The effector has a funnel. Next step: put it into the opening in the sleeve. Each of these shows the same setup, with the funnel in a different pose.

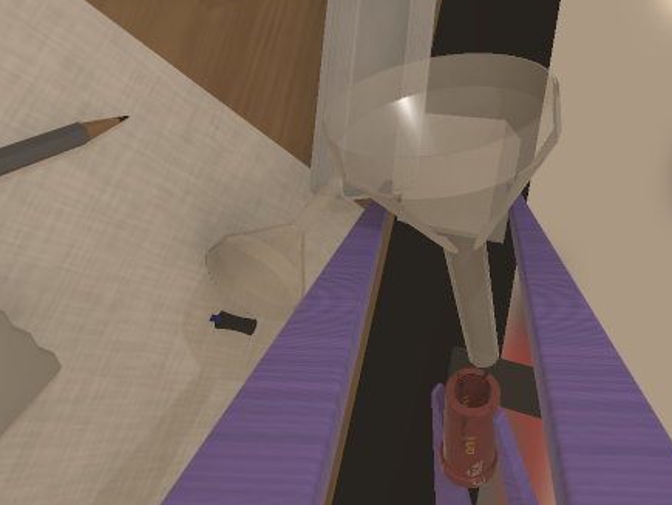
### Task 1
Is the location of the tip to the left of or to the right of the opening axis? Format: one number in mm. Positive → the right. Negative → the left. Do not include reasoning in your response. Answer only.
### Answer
+2.8

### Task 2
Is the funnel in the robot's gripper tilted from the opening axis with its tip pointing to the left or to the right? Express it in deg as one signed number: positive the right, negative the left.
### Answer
+10

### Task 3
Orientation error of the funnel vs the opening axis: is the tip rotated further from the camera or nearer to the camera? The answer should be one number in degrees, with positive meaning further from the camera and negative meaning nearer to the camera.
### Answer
+1

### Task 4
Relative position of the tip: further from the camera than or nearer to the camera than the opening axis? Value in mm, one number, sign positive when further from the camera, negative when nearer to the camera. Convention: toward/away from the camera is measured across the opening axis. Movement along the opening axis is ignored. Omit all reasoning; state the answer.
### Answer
-3.0

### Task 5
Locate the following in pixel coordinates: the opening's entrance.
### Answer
(472,390)

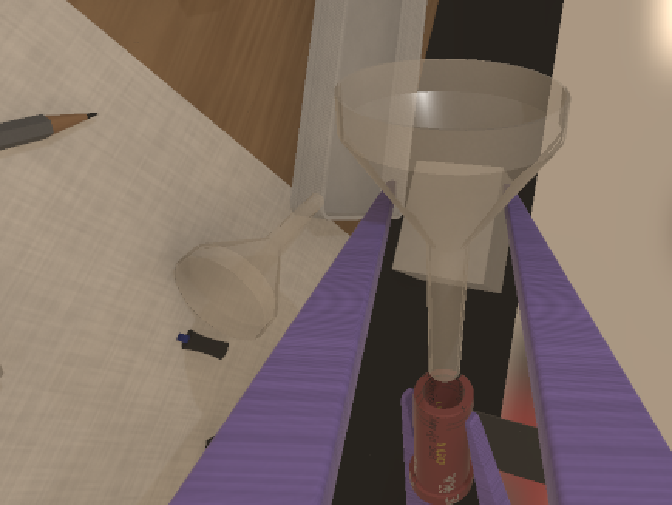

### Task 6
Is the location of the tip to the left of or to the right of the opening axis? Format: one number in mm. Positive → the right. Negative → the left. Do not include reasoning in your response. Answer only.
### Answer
0.0

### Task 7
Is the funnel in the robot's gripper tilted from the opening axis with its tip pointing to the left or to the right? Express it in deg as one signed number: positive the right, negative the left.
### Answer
0

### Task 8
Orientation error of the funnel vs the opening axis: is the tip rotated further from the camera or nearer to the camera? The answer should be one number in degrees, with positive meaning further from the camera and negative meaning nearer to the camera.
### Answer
0

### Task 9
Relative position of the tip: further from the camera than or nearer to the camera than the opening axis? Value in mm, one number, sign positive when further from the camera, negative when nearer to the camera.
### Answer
0.0

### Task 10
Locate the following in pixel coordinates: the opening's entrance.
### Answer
(443,391)

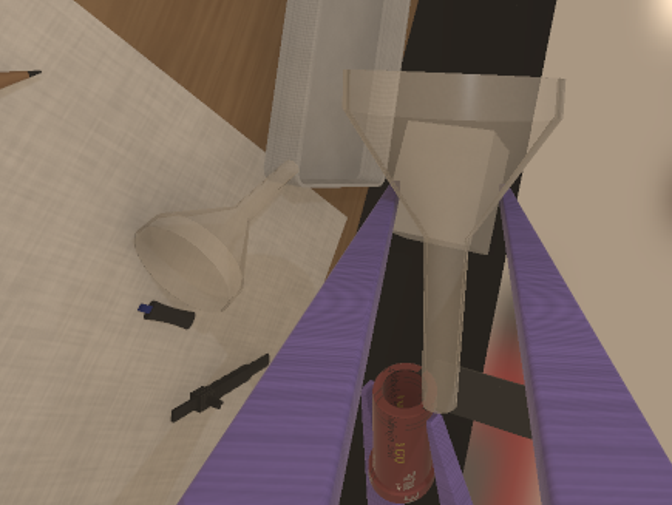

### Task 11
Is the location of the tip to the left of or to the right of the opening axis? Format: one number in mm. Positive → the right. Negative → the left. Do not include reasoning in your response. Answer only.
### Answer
+10.4

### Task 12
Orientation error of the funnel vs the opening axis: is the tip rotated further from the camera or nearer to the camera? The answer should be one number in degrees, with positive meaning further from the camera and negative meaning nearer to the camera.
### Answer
-20

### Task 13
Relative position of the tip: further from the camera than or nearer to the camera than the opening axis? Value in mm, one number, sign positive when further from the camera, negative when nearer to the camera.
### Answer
-7.8

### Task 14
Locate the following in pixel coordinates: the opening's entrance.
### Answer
(405,388)

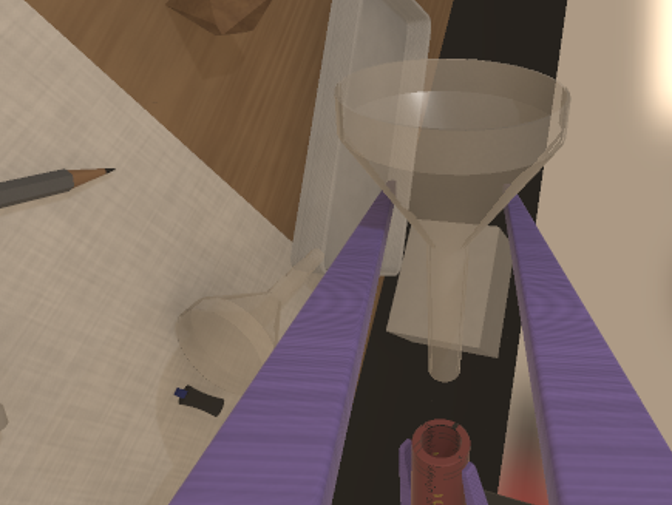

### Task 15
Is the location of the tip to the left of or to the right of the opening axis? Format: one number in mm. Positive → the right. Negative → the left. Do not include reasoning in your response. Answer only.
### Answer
+0.2

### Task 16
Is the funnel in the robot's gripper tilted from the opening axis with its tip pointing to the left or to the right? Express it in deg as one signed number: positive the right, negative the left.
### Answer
0

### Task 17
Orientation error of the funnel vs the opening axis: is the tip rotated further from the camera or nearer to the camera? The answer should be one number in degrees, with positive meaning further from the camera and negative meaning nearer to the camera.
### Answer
+6

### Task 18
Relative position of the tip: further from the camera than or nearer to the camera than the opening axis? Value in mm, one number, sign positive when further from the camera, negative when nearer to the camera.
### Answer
-0.3

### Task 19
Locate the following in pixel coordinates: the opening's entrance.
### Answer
(441,440)

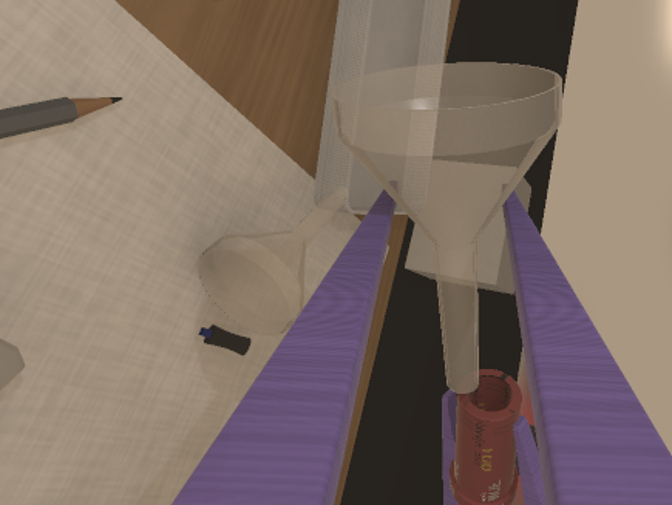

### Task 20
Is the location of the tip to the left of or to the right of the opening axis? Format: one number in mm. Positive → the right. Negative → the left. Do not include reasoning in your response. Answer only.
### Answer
-8.4

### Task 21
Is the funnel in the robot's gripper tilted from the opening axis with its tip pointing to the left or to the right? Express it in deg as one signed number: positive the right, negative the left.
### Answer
+5

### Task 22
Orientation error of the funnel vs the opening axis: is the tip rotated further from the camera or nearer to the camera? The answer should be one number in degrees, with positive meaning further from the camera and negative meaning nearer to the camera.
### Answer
-5

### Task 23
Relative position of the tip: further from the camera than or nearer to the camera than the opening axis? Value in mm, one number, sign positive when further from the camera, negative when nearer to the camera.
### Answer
+2.1

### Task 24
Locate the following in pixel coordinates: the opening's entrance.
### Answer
(489,392)

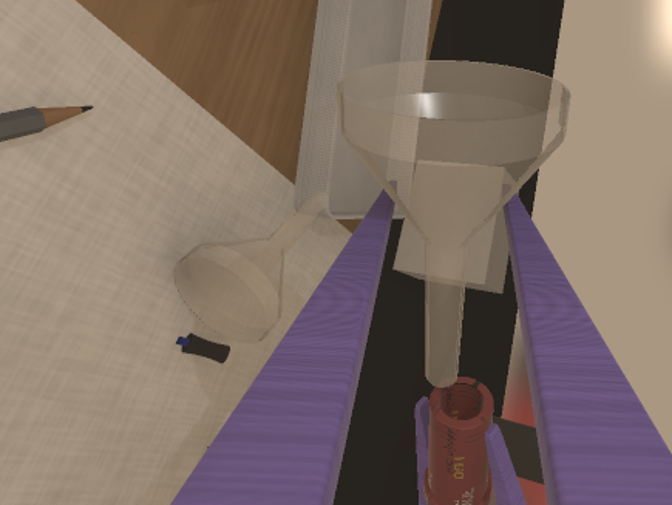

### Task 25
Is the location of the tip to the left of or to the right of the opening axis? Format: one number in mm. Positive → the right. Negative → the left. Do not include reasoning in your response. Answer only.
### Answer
-6.5

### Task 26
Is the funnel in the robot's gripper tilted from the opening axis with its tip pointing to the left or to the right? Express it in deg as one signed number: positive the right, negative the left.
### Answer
-1

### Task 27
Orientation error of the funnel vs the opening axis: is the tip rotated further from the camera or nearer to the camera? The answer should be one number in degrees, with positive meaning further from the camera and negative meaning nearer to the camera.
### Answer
-3

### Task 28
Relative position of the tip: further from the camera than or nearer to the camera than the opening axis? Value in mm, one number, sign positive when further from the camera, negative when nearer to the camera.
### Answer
+6.8

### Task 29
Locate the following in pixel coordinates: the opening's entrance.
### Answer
(461,400)
